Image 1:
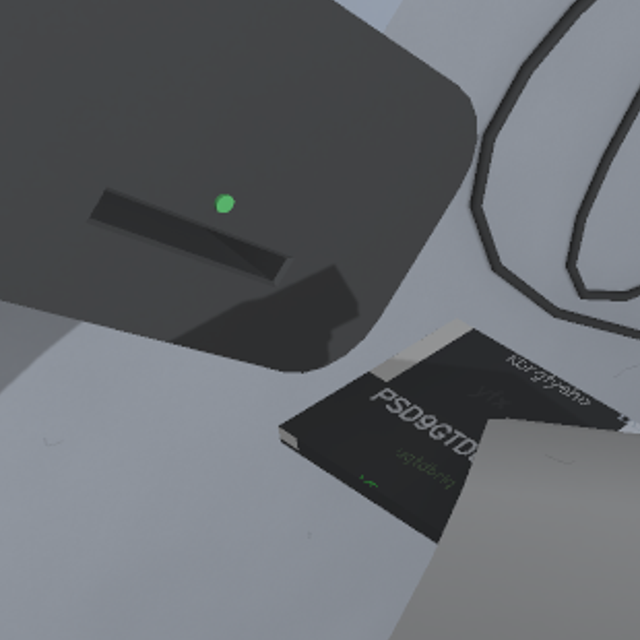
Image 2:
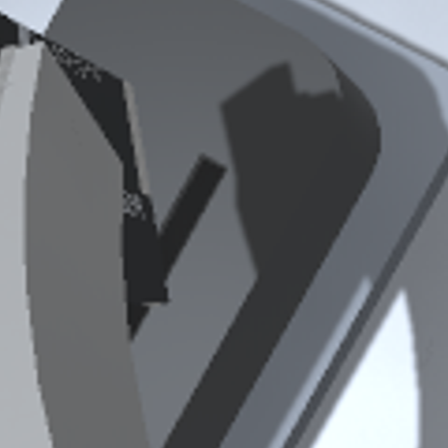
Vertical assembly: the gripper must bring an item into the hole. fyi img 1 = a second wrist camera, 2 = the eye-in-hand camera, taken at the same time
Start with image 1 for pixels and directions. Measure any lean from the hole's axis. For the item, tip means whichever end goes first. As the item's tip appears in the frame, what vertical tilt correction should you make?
Tip tilted up
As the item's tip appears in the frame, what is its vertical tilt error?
Tip tilted down
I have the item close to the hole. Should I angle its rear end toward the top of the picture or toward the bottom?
Bottom
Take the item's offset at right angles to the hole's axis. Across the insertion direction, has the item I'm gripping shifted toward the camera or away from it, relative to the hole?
It has shifted away from the camera.
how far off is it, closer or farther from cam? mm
farther, 6.5 mm
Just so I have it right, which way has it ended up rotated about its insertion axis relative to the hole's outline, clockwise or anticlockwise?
Anticlockwise
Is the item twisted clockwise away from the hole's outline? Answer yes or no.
No
